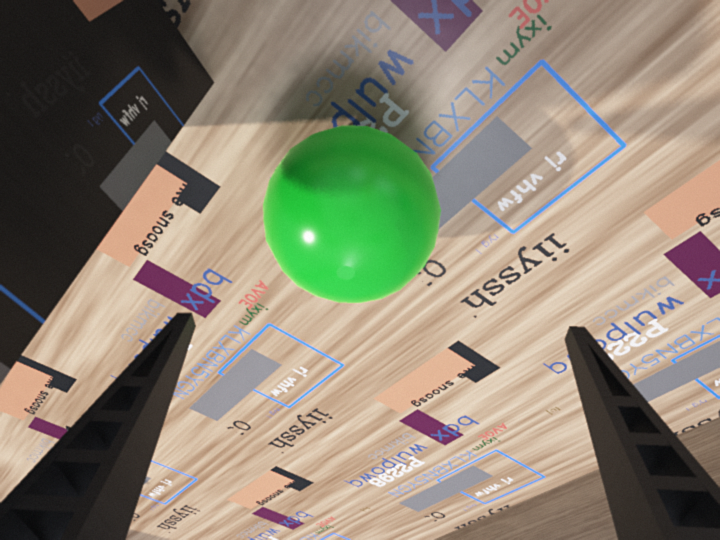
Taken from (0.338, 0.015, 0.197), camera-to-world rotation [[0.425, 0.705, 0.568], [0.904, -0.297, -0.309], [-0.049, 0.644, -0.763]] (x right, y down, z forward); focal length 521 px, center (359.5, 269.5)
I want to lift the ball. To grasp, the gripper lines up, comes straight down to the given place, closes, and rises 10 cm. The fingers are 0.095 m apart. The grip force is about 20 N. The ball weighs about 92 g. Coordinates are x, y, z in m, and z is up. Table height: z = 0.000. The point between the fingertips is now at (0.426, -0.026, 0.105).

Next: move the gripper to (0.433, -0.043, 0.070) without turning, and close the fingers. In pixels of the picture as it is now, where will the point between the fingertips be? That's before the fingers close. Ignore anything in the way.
(344, 276)

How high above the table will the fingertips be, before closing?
0.070 m

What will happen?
The fingers miss it, and close on air.

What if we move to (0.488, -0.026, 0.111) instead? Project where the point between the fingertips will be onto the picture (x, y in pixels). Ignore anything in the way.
(458, 467)

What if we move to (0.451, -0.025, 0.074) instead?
(417, 306)
